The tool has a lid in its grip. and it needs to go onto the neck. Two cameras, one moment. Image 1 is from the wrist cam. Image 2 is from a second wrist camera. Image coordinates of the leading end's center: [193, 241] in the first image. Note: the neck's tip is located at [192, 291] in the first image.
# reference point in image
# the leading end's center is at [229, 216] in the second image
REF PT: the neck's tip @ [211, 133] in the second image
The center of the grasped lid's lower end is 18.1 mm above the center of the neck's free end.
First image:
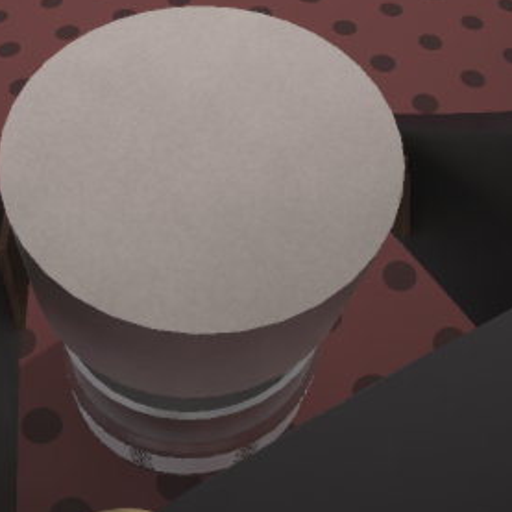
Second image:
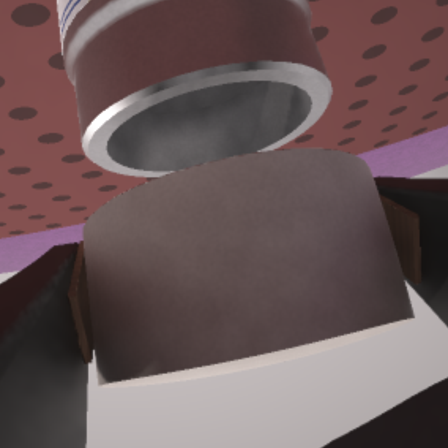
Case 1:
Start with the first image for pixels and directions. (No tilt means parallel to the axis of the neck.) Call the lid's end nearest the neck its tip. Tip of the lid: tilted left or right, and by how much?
Left by 3°
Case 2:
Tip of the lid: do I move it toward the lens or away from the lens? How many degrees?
Toward the lens, 5°
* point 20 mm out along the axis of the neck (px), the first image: [193, 236]
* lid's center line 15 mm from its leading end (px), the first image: [198, 195]
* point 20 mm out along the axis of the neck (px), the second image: [232, 224]
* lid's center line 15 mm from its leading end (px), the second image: [244, 288]
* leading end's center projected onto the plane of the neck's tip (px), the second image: [210, 133]
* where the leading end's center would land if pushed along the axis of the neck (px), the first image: [193, 290]
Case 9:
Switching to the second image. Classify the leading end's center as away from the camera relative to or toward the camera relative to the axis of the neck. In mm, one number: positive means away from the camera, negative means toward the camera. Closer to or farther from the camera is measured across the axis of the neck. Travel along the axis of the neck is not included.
0.2
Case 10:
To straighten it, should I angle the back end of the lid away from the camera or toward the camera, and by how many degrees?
Away from the camera, 6 degrees
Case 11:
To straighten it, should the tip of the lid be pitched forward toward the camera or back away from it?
The tip should be pitched forward toward the camera.
